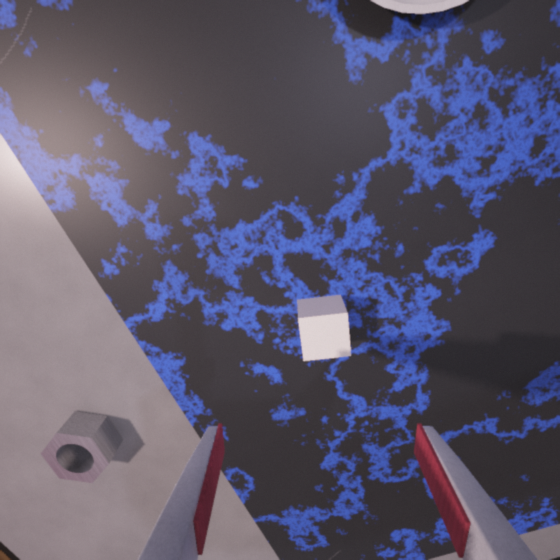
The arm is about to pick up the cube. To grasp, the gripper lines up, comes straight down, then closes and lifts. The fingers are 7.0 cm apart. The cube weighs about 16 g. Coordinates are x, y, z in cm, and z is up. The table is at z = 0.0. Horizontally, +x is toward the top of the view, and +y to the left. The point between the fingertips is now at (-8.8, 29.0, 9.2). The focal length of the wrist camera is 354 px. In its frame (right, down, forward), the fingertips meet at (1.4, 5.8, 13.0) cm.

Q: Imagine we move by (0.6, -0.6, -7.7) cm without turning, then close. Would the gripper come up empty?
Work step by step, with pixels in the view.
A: Open fingertips: (256, 328) and (381, 327)
Their height above the table: 1.6 cm
Way in: clear.
The fingers overlap it by 1.0 cm from their tips.
Width at the pads: 2.6 cm
Once gripped, the pads press on it about 5° from head-on.
Weight: about 16 g
Center of mass: (322, 326), 0.1 cm horizontally from the middle of where it's gripped
The pads can hold that.
Answer: No
